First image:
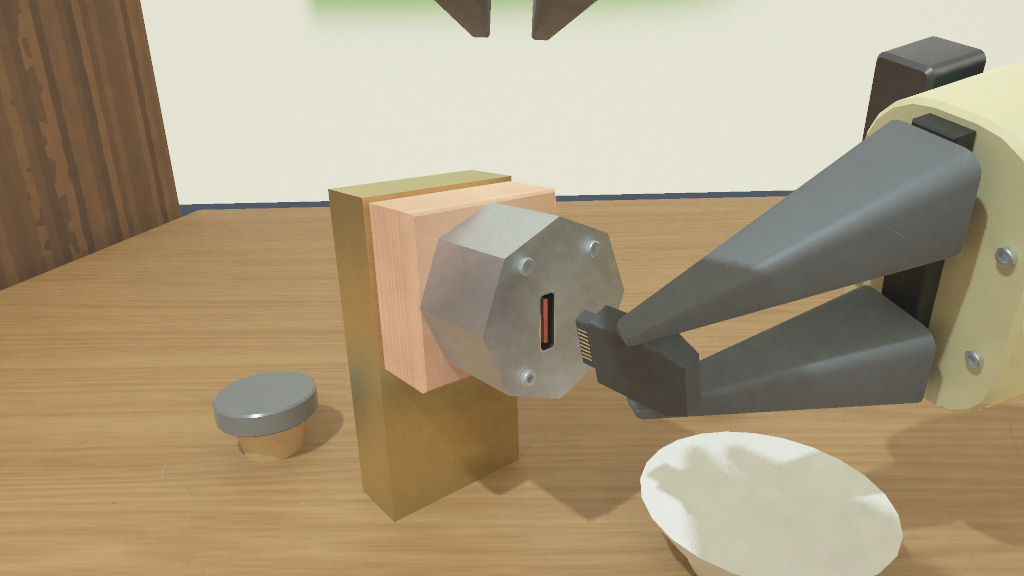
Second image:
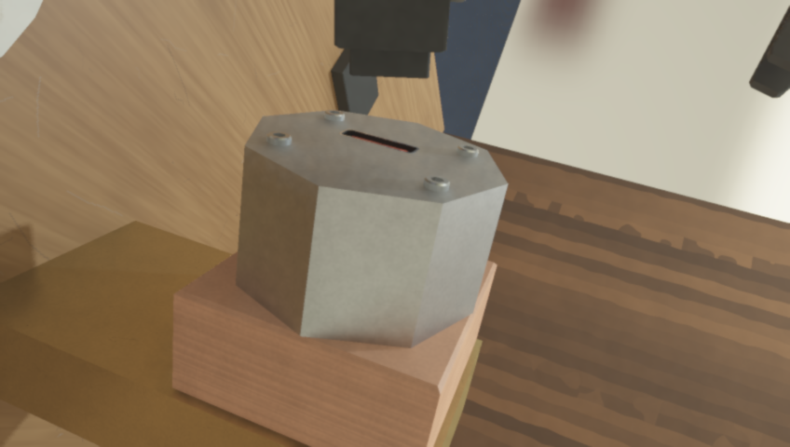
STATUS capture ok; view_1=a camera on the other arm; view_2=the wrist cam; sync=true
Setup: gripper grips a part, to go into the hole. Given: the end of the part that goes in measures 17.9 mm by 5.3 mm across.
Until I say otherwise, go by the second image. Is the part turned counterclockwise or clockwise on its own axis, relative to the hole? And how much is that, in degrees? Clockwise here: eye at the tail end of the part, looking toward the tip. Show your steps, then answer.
Across its tip, its midline runs from (350, 73) to (428, 76)
Matched to the hole, that would run from (353, 70) to (427, 79)
So it's rolled about 20° counterclockwise
Answer: Counterclockwise, 20°
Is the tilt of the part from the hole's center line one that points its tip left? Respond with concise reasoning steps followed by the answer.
Tip at (389, 74)
10 mm back along its center line: (391, 28)
If it were straight, that would be at (396, 29)
The difference has a component of 5.8 px left
At about 4.56 px/mm, that's 5.8 / 4.56 = 1.3 mm
Its tail end leans asin(1.3 / 10) = 7° that way, so its tip points right
Answer: No
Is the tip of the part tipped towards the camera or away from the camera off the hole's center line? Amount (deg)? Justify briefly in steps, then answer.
Tip at (389, 74)
10 mm back along its center line: (391, 28)
If it were straight, that would be at (396, 29)
The difference has a component of 0.3 px towards the camera
At about 0.51 px/mm, that's 0.3 / 0.51 = 0.6 mm
Its tail end leans asin(0.6 / 10) = 3° that way, so its tip points away from the camera
Answer: Away, 3°
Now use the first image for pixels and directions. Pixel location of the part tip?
(584, 336)
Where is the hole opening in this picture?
(547, 321)
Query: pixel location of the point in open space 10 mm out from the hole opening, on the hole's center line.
(570, 330)
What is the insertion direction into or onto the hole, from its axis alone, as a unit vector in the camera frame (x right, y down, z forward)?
[-0.64, -0.22, 0.74]
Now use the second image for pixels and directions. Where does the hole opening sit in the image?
(379, 141)
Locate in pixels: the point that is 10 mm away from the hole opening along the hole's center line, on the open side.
(385, 99)
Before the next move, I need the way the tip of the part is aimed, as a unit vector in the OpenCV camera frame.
[-0.04, 0.88, 0.47]
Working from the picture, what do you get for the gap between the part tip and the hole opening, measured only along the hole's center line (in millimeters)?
15.8 mm
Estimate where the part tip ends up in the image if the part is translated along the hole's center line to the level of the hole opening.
(378, 140)
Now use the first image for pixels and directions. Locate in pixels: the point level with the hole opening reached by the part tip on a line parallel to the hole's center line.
(547, 322)
